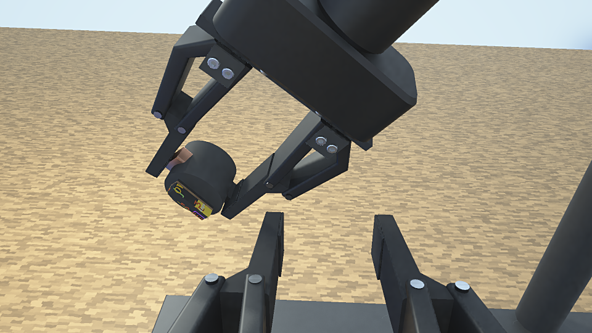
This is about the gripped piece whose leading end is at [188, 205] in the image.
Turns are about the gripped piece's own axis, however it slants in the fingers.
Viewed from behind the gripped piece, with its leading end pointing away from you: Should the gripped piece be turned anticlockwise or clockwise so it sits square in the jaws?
Clockwise
